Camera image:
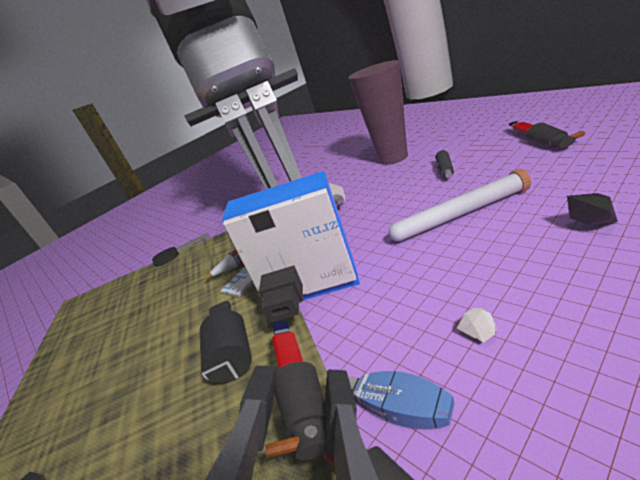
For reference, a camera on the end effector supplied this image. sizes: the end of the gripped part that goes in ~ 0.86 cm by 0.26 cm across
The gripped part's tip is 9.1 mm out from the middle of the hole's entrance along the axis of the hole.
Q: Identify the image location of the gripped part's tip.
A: [279, 323]
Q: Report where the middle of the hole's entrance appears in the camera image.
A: [280, 311]
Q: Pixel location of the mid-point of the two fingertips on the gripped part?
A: [300, 387]
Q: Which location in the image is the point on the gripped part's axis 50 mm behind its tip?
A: [299, 396]
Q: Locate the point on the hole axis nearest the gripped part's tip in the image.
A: [279, 322]
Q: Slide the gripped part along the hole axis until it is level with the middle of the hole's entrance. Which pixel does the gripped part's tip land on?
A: [280, 311]
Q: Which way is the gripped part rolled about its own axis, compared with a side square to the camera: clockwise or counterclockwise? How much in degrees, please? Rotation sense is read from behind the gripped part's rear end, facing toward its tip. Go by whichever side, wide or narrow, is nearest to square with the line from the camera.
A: Clockwise, 8°
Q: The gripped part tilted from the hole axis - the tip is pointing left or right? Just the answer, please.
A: Left
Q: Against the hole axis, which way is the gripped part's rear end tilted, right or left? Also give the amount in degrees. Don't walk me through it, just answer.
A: Right, 11°
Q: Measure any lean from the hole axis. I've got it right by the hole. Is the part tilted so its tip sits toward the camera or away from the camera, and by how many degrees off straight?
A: Tip away from the camera, 6°
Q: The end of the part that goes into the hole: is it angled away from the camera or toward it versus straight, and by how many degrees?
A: Away from the camera, 6°
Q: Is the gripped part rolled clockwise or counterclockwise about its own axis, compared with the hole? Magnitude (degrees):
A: Clockwise, 17°
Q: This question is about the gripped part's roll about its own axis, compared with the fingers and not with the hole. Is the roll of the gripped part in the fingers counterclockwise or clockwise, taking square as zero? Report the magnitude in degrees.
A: Counterclockwise, 6°
